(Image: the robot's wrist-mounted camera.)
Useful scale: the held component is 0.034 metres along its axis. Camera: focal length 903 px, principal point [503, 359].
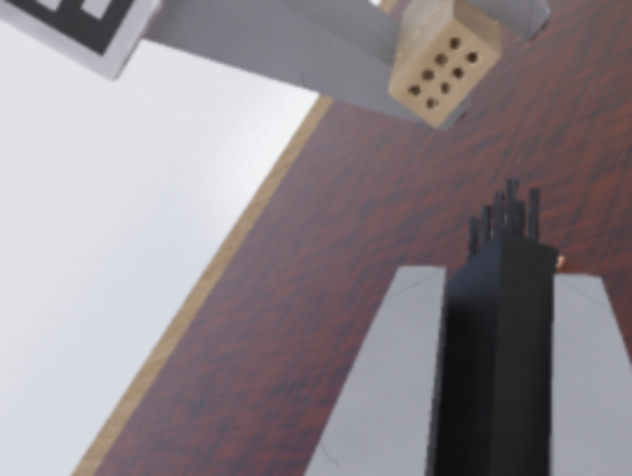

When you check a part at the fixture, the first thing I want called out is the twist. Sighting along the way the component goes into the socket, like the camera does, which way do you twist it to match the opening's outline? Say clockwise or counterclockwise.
clockwise
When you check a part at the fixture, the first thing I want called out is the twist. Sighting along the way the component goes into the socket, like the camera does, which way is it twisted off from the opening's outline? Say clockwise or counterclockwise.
counterclockwise
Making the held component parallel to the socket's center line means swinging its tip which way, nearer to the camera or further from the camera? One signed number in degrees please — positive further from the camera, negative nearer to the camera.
19.5
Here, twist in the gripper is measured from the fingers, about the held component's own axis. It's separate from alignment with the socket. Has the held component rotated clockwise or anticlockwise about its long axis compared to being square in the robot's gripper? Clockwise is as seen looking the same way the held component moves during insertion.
clockwise
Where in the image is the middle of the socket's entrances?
[443, 75]
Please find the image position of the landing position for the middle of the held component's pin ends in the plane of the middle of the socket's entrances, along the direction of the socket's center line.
[503, 93]
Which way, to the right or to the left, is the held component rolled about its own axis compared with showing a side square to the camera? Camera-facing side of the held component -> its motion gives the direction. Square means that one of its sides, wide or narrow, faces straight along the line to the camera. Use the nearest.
right
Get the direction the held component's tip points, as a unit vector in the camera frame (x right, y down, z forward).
[0.04, -0.89, 0.45]
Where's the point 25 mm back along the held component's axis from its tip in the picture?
[491, 436]
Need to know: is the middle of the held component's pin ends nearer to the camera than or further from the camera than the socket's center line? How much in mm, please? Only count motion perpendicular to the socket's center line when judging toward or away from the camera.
further, 1.9 mm
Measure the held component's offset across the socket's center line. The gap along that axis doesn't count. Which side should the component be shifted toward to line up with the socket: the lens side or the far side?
the lens side
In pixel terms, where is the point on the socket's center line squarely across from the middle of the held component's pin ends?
[432, 184]
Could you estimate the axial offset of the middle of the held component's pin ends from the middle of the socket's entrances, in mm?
23.3 mm
